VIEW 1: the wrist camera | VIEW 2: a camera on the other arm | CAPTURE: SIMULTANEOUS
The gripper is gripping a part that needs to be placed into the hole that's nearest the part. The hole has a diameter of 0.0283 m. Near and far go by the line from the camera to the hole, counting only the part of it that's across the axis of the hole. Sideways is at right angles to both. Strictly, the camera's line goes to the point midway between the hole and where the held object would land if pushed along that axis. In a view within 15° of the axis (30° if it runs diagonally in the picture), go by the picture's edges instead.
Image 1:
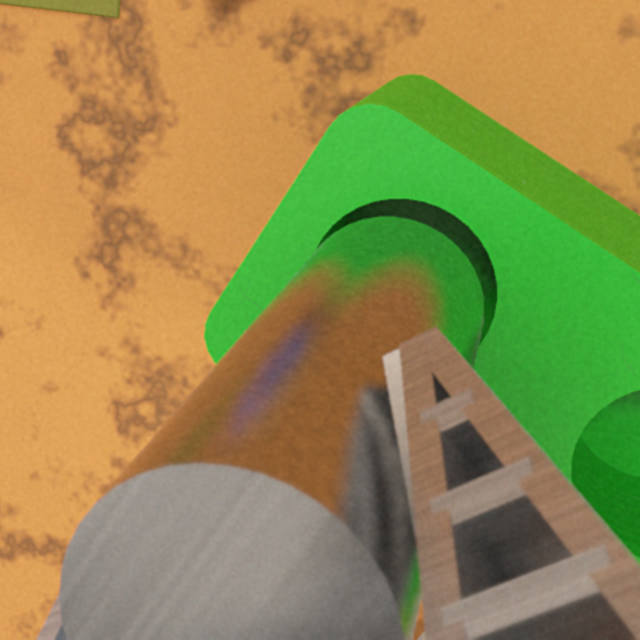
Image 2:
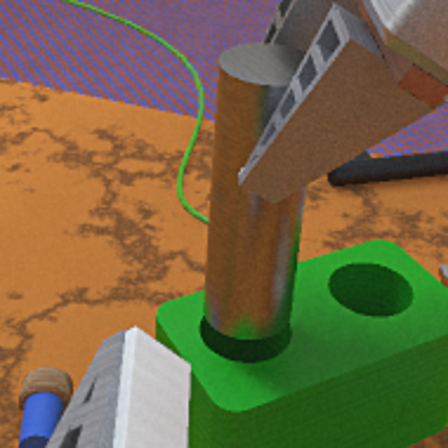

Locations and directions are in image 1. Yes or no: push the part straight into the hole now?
Yes. It's lined up and straight, so slide it straight in.
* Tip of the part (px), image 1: [389, 307]
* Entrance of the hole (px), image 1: [400, 290]
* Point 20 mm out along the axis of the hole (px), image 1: [379, 333]
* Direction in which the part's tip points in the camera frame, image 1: [0.29, -0.25, 0.92]
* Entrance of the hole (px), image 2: [245, 329]
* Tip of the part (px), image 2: [247, 309]
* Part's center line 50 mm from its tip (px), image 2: [260, 166]
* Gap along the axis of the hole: 8.3 mm
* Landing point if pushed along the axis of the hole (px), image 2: [245, 330]
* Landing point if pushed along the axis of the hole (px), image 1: [397, 290]

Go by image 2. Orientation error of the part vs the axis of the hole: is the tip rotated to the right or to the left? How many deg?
0°
